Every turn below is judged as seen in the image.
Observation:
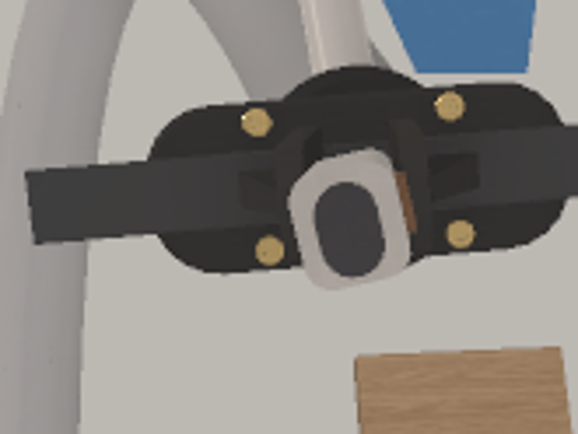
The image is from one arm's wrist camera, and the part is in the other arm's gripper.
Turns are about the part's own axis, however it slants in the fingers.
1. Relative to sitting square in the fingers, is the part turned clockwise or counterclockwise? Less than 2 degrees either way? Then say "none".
Counterclockwise
